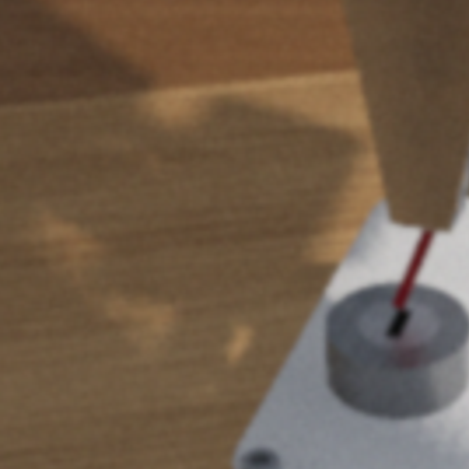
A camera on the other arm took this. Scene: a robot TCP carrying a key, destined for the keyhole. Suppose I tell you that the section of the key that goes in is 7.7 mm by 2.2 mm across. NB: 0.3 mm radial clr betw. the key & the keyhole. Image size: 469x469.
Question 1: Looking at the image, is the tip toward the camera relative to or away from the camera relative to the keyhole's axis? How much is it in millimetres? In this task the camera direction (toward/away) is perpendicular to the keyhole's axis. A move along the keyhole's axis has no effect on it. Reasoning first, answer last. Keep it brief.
Tip at (399, 303), keyhole at (398, 323)
Gap along the axis ≈ 2.8 mm
Pushed straight in, it lands at (399, 317)
Its miss has a component of 6.7 px away from the camera
Scale that way ≈ 3.47 px/mm
Offset = 6.7 / 3.47 = 1.9 mm
Answer: away, 1.9 mm

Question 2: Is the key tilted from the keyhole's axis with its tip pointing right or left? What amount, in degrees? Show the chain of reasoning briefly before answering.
Tip at (399, 303)
10 mm back along its center line: (415, 265)
If it were straight, that would be at (399, 254)
The difference has a component of 16.1 px right
At about 6.04 px/mm, that's 16.1 / 6.04 = 2.7 mm
Its back end leans asin(2.7 / 10) = 16° that way, so its tip points left
Answer: left, 16 degrees

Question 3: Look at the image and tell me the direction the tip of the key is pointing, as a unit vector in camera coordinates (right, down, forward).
[-0.28, 0.61, 0.74]

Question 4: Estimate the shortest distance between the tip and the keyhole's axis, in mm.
1.9 mm
